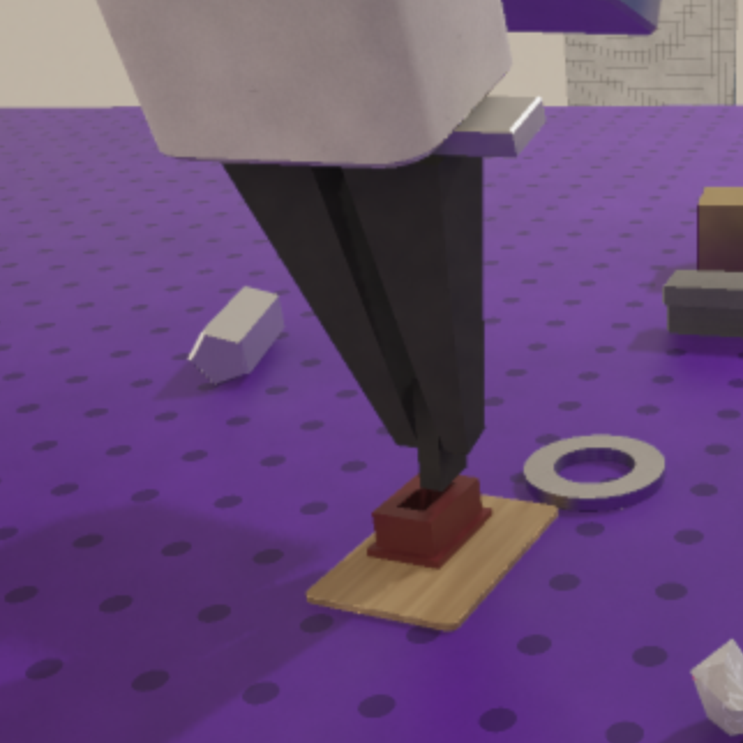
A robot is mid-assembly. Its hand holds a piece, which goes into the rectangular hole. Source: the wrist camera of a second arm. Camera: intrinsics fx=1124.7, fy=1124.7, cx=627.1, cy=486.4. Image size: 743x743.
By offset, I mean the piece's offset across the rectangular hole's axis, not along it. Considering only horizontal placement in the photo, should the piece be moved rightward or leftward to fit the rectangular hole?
It should be moved leftward.
